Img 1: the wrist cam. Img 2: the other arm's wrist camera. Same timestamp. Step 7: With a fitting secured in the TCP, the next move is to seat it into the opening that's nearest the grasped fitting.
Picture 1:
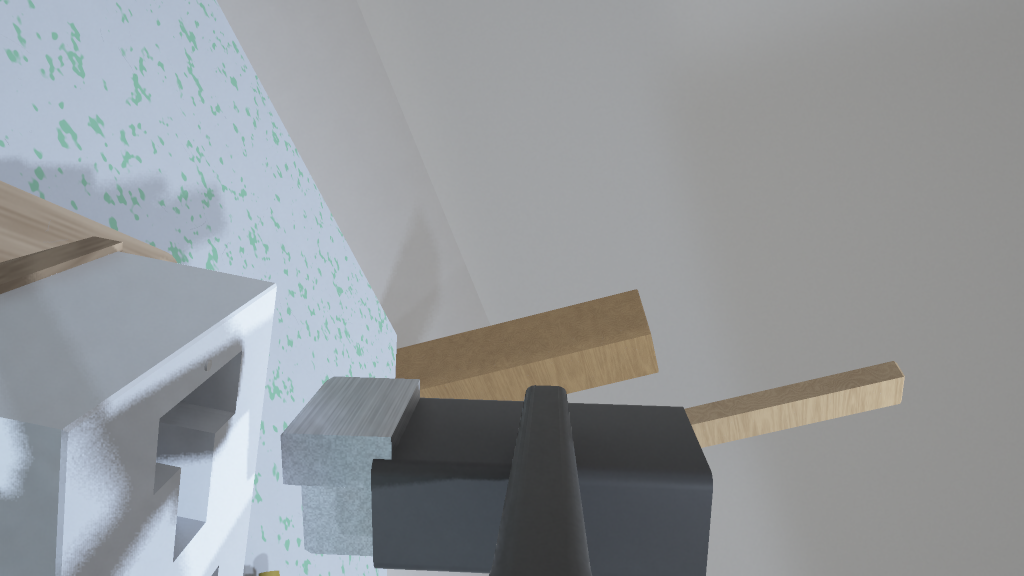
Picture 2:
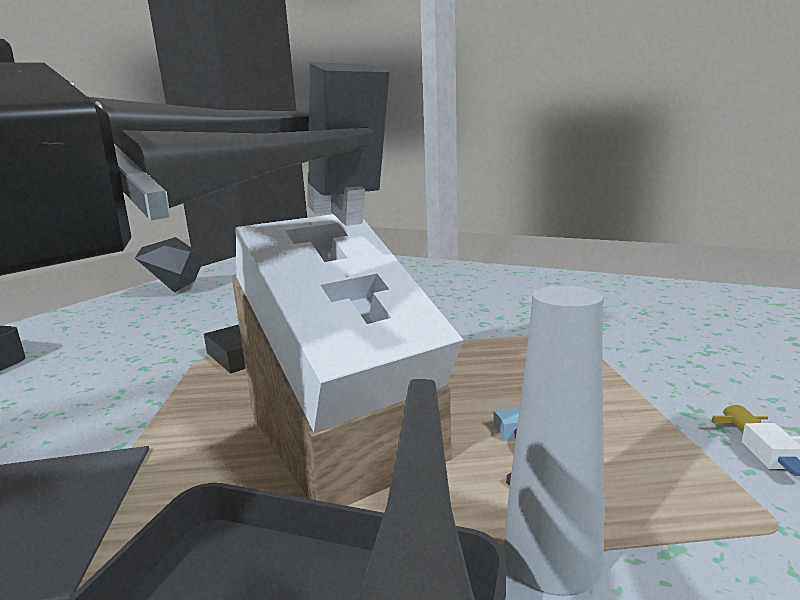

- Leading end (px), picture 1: [308, 472]
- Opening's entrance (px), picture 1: [197, 463]
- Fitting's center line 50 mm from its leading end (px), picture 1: [581, 483]
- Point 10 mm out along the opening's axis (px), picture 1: [254, 474]
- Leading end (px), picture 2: [342, 214]
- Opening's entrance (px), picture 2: [323, 242]
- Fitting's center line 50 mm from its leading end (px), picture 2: [347, 113]
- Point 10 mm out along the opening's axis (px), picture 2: [325, 226]
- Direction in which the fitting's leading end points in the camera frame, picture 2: [-0.10, 0.84, 0.53]
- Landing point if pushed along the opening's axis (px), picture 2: [338, 242]
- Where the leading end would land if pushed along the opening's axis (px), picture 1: [215, 453]

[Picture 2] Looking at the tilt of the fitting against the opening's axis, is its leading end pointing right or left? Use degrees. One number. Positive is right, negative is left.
+4.8

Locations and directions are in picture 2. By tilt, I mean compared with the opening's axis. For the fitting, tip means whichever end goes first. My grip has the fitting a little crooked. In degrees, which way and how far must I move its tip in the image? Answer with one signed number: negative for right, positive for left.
4.8°

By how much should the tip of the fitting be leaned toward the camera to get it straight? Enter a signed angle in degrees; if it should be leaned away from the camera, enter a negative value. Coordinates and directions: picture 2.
-8.8°

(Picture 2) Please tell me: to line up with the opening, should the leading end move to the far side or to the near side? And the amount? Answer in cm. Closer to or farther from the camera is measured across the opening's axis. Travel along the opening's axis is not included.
Near side, 0.2 cm

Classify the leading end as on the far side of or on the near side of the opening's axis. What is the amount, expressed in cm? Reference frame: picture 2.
Far side, 0.2 cm

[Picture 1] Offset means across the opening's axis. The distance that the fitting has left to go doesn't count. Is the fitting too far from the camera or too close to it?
Too far from the camera, by 8 mm.

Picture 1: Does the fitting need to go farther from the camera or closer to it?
Closer to the camera, by 8 mm.
